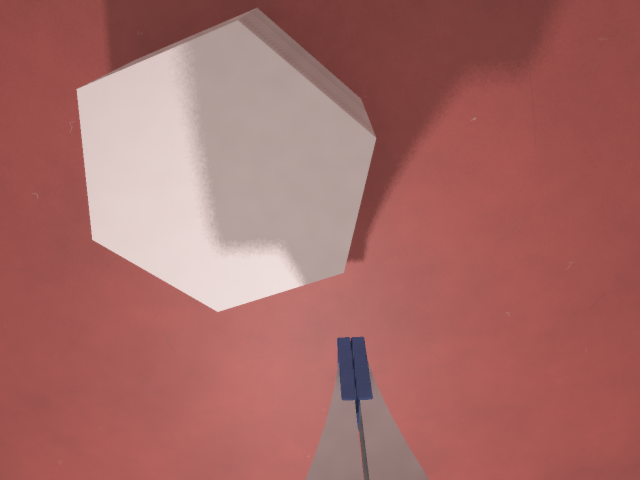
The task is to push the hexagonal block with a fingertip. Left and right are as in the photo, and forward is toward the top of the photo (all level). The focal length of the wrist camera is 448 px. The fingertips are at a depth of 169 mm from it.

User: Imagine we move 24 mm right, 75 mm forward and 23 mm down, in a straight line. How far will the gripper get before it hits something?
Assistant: All the way

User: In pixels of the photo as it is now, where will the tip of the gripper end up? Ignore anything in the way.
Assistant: (424, 138)

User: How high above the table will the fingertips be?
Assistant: 9 mm

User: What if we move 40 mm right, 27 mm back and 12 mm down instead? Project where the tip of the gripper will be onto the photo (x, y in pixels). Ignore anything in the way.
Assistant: (437, 376)

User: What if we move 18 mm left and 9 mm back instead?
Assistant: (303, 369)

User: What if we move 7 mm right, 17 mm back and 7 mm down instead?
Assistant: (364, 369)

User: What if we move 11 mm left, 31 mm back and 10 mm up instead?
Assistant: (322, 429)
